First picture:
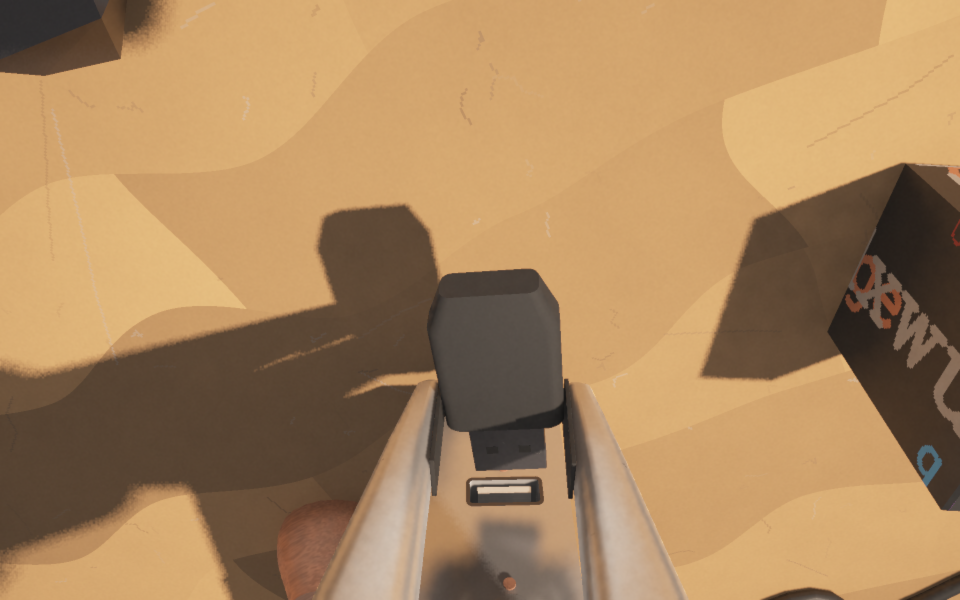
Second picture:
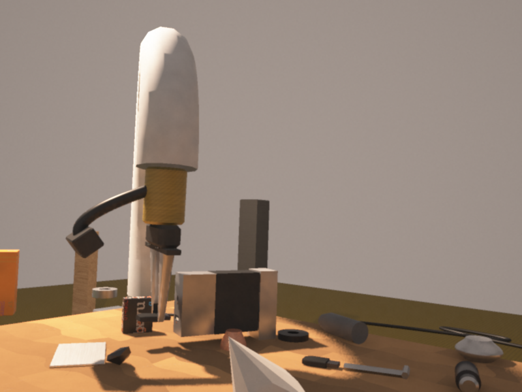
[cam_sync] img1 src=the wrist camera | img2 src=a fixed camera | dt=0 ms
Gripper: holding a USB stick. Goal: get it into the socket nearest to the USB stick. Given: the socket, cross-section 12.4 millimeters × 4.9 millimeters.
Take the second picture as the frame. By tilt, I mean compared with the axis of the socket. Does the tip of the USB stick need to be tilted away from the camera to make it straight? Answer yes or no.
no
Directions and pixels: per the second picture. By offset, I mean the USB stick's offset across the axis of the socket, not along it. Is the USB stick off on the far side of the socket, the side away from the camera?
Yes
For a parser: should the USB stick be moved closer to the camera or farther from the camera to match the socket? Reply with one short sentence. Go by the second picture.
It should be moved closer to the camera.
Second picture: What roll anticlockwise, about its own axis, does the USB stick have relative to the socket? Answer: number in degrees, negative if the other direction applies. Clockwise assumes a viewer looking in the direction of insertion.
-3
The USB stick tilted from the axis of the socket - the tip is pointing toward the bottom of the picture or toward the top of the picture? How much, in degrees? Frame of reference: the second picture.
2 degrees down
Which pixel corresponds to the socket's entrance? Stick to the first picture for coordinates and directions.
(504, 491)
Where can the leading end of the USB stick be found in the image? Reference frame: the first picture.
(511, 459)
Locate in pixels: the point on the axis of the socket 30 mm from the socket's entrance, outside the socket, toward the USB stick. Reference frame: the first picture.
(506, 366)
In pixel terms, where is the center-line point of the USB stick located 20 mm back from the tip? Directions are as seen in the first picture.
(501, 378)
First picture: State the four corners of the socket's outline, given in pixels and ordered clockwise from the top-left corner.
(469, 480), (538, 479), (540, 501), (469, 503)
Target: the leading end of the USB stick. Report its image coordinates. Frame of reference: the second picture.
(168, 317)
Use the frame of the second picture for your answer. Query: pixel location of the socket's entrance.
(176, 317)
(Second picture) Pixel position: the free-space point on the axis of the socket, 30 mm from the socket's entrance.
(152, 319)
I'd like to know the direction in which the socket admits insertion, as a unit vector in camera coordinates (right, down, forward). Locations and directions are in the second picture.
[0.88, 0.05, 0.47]
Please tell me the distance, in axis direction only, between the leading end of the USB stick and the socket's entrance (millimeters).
10
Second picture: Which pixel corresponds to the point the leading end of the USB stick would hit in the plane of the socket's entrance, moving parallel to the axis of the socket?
(176, 316)
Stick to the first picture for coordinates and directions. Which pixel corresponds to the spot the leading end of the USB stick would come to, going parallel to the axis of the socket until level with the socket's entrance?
(510, 495)
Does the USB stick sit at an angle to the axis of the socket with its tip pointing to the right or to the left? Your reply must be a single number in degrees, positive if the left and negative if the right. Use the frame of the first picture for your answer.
-5
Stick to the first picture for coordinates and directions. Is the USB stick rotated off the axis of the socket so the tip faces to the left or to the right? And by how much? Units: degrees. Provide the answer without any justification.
5 degrees right
